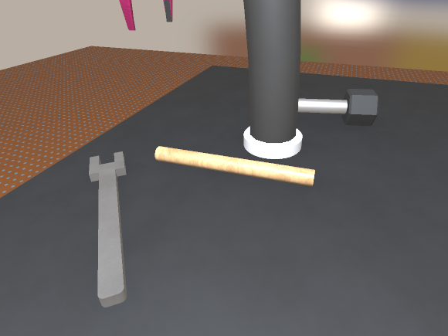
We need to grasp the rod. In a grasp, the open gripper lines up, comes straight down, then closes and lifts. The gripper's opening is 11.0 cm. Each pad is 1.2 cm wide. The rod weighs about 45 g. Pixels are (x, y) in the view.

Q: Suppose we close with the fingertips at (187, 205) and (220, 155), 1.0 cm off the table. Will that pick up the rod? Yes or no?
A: Yes
